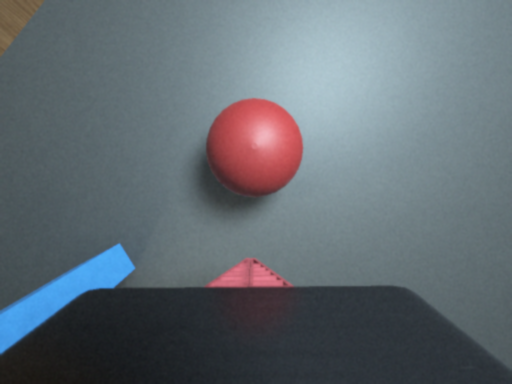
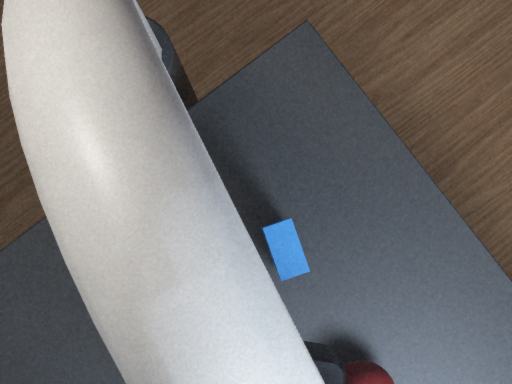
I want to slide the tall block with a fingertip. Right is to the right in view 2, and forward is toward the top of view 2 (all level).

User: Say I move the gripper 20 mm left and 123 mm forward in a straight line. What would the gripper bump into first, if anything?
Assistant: The tall block
